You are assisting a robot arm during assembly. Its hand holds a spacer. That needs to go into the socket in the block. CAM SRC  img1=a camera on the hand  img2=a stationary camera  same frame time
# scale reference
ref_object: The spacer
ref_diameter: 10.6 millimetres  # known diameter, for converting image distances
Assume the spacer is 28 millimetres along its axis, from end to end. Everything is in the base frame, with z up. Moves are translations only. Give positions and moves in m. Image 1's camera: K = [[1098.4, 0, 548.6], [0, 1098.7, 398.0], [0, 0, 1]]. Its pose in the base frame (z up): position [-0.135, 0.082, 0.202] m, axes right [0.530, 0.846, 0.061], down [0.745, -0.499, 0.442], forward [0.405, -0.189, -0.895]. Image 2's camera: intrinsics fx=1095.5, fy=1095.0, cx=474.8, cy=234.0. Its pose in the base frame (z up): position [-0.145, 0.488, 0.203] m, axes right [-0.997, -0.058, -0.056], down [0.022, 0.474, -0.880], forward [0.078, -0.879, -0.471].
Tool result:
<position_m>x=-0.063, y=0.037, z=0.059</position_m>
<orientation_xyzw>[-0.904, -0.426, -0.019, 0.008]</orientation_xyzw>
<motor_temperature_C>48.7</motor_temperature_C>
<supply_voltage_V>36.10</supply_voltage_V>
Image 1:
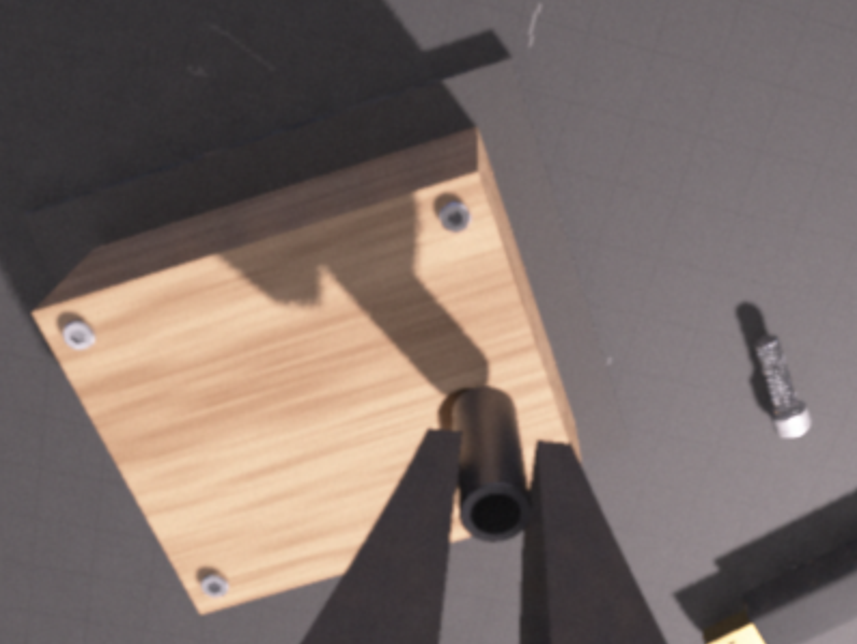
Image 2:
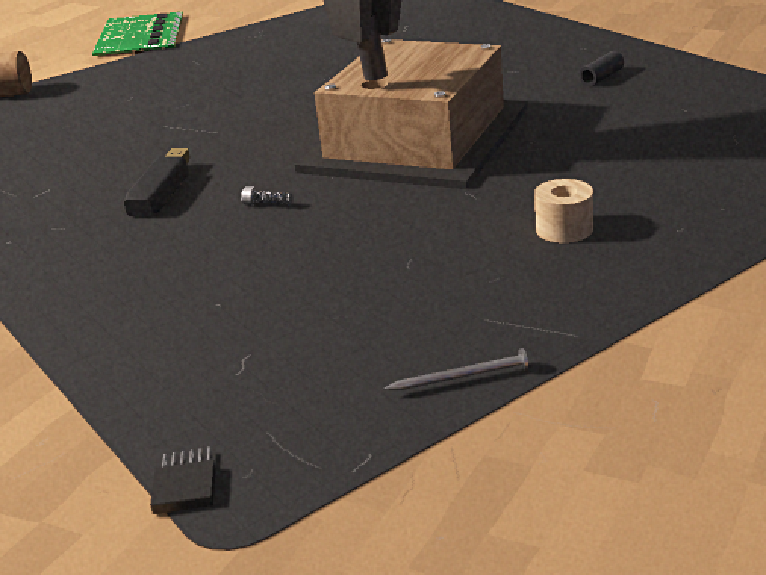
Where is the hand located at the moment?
x=-0.063, y=0.037, z=0.059
